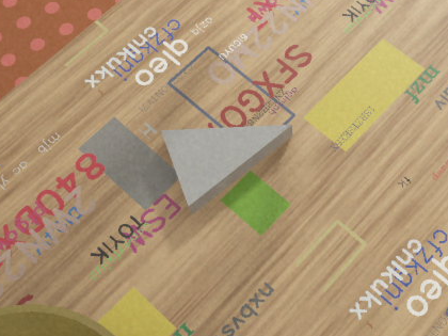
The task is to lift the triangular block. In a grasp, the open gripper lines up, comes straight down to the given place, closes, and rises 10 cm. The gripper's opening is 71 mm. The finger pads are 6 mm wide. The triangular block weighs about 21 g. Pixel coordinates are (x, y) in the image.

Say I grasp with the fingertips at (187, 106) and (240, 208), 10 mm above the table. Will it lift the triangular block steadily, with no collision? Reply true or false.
true
